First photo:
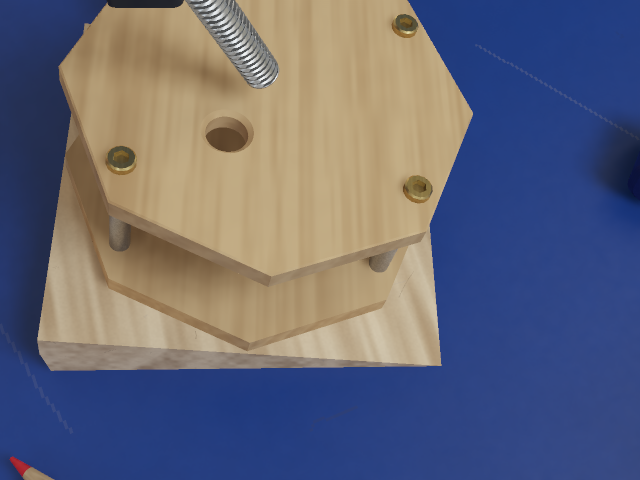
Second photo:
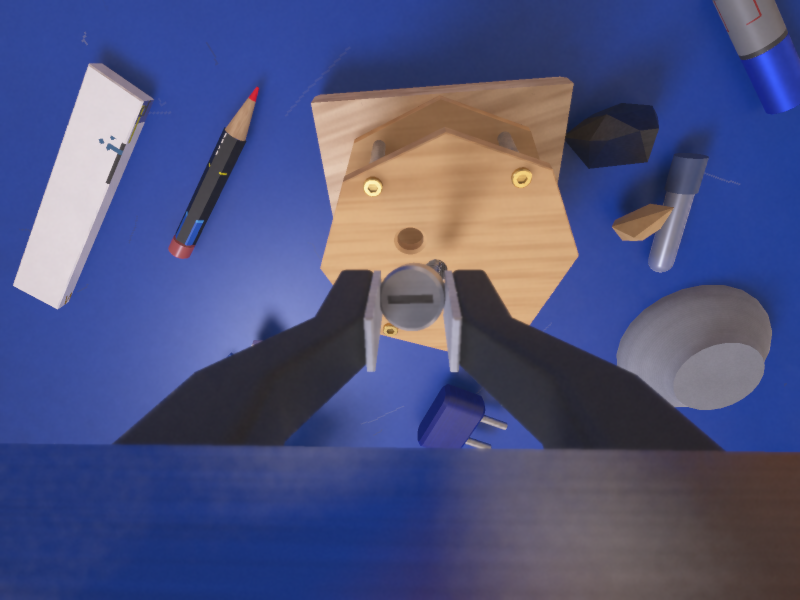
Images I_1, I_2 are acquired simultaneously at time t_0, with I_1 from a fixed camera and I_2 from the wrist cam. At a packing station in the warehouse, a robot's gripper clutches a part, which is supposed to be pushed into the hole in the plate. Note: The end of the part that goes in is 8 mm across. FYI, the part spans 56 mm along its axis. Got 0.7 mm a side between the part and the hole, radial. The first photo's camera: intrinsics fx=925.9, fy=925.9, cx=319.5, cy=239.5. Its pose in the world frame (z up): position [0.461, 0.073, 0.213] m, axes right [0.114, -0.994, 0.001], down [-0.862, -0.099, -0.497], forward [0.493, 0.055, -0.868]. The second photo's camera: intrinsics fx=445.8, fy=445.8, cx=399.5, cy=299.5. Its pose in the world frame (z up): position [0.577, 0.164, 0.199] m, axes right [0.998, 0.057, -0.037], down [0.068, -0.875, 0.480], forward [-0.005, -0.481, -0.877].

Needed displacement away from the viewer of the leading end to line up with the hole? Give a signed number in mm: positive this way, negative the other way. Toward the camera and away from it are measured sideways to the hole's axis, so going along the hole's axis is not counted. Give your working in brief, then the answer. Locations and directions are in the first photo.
The first photo: leading end at (263, 73), hole at (227, 131)
The second photo: leading end at (436, 270), hole at (410, 240)
Let g be the gap along the axis, d the offset away from the first photo's camera, and s the offset to the right in the first photo
s ≈ 5.1 mm
In the first photo it looks 13.5 mm out along the axis: 0.6 g + 0.8 d - 0.02 s = 13.5
In the second photo it looks 9.2 mm across the axis (right is positive): 1.0 d - 0.06 s = 9.2
Solving: g = 10.0 mm, d = 9.5 mm
=> -9.5
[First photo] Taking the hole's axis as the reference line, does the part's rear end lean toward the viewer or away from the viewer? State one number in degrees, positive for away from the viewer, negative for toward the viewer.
-13
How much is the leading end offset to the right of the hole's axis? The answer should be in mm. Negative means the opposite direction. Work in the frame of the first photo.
+5.1
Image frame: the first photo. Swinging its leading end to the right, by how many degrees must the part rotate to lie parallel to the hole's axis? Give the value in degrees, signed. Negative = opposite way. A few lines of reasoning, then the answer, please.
Leading end at (263, 73)
20 mm back along its center line: (225, 21)
If it were straight, that would be at (277, 8)
The difference has a component of 48.1 px to the left
At about 5.15 px/mm, that's 48.1 / 5.15 = 9.3 mm
Its rear end leans asin(9.3 / 20) = 28° that way, so its leading end points to the right
=> -28
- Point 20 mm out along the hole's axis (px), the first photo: (238, 71)
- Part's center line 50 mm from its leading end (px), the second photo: (414, 295)
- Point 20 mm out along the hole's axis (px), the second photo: (410, 274)
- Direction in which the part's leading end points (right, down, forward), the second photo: [0.19, -0.18, 0.97]
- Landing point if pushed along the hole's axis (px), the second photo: (435, 254)
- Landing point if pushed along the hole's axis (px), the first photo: (256, 102)
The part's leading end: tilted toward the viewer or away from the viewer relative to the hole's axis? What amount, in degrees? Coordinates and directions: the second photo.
Away, 29 degrees
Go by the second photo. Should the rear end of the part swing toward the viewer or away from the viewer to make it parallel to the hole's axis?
Away
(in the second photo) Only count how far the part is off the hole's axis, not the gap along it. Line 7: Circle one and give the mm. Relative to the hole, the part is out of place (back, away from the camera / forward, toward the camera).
Back, away from the camera, 6.1 mm
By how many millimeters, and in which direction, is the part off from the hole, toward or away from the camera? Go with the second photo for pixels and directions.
6.1 mm away from the camera
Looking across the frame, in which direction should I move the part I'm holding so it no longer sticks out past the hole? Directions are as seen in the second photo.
To the left.
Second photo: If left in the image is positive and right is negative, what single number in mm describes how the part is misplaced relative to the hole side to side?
-8.8 mm
